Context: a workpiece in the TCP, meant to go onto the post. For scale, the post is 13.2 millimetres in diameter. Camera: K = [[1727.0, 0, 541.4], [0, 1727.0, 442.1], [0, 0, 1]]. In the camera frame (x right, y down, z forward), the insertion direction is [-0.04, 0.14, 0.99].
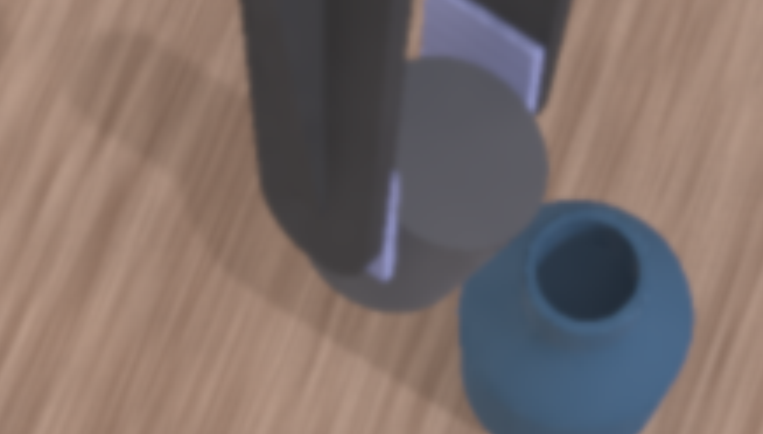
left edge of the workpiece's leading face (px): (294, 210)
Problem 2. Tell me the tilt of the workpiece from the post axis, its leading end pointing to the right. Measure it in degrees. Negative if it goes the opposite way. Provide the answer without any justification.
-22
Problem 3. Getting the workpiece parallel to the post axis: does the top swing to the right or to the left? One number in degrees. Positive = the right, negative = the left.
-22
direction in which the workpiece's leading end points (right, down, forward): [-0.41, 0.24, 0.88]
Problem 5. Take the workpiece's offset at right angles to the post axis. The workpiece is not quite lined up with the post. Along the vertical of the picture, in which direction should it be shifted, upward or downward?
Downward
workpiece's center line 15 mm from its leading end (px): (439, 167)
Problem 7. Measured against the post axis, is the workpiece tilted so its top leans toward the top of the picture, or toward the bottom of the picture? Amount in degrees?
up, 6°
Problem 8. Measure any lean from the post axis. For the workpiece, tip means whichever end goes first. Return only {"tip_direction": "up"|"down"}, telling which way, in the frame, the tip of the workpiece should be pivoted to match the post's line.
{"tip_direction": "up"}
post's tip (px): (587, 270)
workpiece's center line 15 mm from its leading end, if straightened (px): (376, 180)
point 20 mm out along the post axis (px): (601, 216)
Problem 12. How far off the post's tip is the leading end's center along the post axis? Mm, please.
Unclear from nearly end-on: about 0 to 17 mm. A look from the side would settle it.
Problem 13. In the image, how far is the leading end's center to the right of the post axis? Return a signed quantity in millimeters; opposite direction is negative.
-20.3
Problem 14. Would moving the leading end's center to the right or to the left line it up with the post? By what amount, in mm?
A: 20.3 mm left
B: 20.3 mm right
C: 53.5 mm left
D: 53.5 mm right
B
